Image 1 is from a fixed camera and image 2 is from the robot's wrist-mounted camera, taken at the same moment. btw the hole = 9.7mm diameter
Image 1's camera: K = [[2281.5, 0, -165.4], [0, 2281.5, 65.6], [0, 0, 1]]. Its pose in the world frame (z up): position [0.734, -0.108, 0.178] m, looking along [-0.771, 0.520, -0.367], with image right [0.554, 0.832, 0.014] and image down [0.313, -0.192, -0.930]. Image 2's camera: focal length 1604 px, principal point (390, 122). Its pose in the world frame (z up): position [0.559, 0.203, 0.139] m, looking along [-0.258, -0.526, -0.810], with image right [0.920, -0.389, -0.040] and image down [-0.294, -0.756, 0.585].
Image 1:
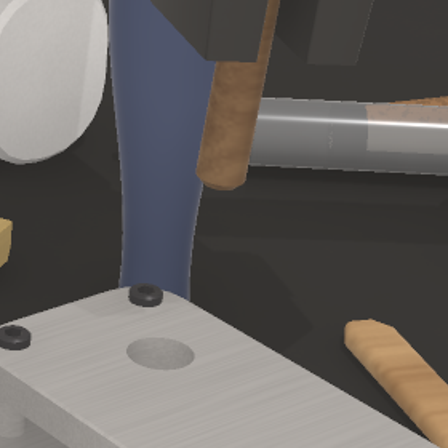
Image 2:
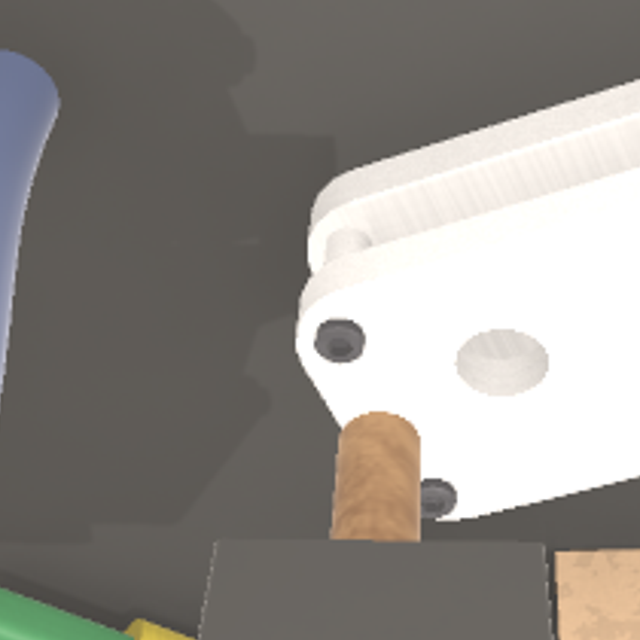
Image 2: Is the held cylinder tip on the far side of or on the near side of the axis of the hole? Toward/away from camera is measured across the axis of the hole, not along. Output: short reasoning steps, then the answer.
Image 2: tip at (380, 433), hole at (502, 363)
Image 1: tip at (218, 183), hole at (160, 353)
Let g be the gap along the axis, d the offset away from image 2's camera, and s the offset to the right in image 2
s ≈ -11.4 mm
In image 2 it looks 6.0 mm out along the axis: 0.7 g + 0.71 d + 0.04 s = 6.0
In image 1 it looks 25.2 mm out along the axis: 0.88 g - 0.17 d - 0.44 s = 25.2
Solving: g = 20.7 mm, d = -11.4 mm
Answer: Near side

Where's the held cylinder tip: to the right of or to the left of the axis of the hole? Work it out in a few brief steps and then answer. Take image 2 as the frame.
Tip at (380, 433), hole at (502, 363)
Gap along the axis ≈ 20.8 mm
Pushed straight in, it lands at (389, 277)
Its miss has a component of 113.6 px left
Scale that way ≈ 9.97 px/mm
Offset = 113.6 / 9.97 = 11.4 mm
Answer: Left

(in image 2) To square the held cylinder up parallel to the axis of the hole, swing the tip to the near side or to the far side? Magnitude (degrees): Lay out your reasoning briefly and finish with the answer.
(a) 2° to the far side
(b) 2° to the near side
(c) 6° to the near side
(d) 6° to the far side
Tip at (380, 433)
10 mm back along its center line: (376, 515)
If it were straight, that would be at (374, 523)
The difference has a component of 7.8 px to the near side
At about 8.06 px/mm, that's 7.8 / 8.06 = 1.0 mm
Its rear end leans asin(1.0 / 10) = 6° that way, so its tip points to the far side
Answer: c
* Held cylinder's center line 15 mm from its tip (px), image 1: (237, 88)
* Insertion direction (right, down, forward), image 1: [-0.01, 0.93, 0.37]
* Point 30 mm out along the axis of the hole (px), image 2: (507, 606)
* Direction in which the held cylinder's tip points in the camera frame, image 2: [0.03, -0.50, 0.86]
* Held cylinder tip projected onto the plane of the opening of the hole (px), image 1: (208, 310)
